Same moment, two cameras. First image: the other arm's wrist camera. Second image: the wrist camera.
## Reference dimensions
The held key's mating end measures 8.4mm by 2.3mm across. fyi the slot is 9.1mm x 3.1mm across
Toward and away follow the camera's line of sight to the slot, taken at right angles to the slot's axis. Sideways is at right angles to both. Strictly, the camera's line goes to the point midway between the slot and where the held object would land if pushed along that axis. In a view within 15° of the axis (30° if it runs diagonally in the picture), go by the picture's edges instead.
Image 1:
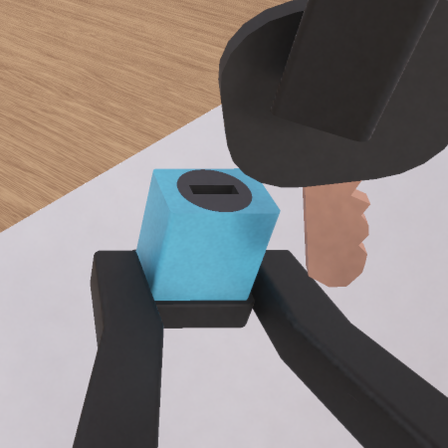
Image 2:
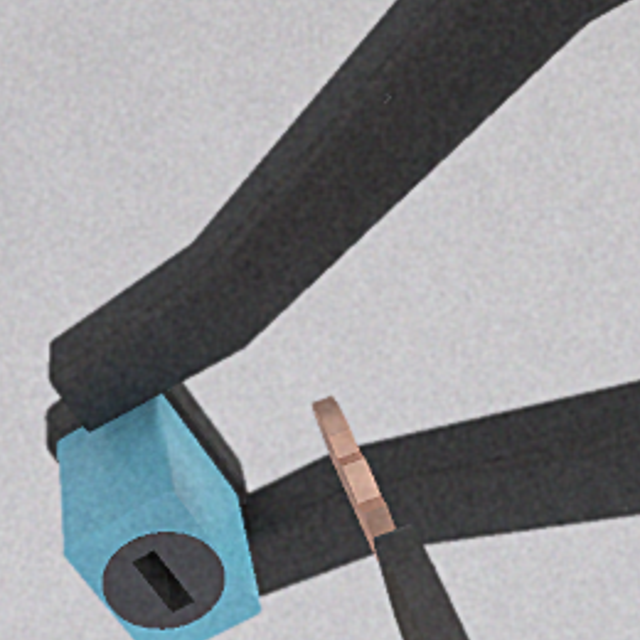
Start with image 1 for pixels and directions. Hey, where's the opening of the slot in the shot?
[213, 189]
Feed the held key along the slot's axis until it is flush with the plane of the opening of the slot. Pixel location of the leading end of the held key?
[334, 285]
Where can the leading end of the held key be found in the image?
[336, 281]
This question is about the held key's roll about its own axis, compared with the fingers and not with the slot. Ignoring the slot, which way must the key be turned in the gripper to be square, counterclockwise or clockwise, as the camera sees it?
It must be turned clockwise in the gripper.
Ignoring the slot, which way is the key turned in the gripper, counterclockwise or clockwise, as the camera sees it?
It's turned counterclockwise in the gripper.
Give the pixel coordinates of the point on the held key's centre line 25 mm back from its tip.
[336, 162]
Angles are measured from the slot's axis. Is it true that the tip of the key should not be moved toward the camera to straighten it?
No
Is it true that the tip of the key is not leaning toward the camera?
Yes
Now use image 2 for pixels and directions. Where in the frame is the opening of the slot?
[163, 581]
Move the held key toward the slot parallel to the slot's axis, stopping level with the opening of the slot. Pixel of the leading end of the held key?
[322, 401]
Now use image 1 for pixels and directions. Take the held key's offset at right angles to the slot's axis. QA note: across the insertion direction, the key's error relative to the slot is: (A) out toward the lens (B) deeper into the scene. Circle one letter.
A
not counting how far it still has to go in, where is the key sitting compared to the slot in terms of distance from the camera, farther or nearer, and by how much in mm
nearer, 16.2 mm
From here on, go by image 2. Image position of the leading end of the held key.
[323, 406]
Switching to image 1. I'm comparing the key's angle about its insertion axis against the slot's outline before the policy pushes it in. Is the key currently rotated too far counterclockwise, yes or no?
No.
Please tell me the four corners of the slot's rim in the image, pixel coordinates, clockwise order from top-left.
[188, 185], [233, 185], [239, 194], [193, 194]
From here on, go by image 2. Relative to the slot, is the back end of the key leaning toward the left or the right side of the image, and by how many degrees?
Toward the right side, 6.8 degrees
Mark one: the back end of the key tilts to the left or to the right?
right
